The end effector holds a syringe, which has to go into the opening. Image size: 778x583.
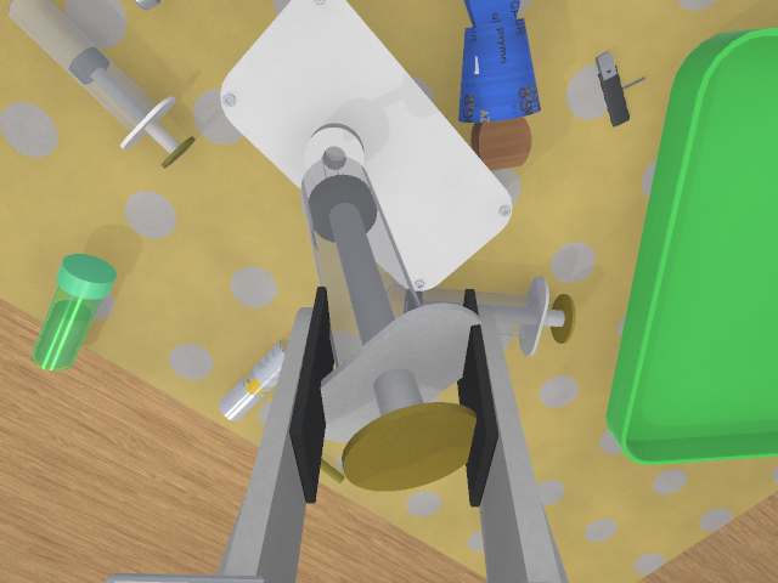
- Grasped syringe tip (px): (327, 157)
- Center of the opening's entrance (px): (334, 158)
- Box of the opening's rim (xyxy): [322, 146, 346, 169]
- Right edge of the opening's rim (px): (346, 158)
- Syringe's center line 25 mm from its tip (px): (339, 198)
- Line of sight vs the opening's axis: 10.6°
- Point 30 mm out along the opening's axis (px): (330, 178)
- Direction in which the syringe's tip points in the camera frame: [-0.23, -0.66, 0.72]
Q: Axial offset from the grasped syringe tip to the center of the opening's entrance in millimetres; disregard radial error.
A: Can't tell exactly from nearly end-on: roughly 4 to 22 mm. A look from the side would help.
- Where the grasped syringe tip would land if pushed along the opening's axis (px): (328, 153)
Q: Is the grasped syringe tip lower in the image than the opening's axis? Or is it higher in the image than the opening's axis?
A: Higher
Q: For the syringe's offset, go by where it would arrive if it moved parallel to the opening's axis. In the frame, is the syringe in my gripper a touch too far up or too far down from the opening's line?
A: up
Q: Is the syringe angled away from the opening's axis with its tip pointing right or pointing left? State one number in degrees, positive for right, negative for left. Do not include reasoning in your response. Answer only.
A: -10.1
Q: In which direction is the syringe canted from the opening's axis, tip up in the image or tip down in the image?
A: Up
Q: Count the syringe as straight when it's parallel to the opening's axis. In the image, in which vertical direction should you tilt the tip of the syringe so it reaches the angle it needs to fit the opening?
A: Down
